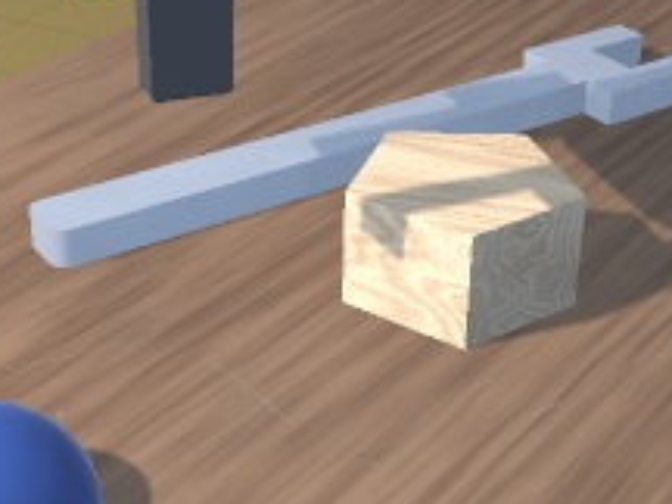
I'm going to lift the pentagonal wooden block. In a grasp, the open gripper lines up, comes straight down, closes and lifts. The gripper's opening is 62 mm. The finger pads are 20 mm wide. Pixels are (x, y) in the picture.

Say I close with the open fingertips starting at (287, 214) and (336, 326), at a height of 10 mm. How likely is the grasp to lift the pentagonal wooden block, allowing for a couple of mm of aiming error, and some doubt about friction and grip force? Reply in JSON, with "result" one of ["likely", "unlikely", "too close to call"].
{"result": "unlikely"}
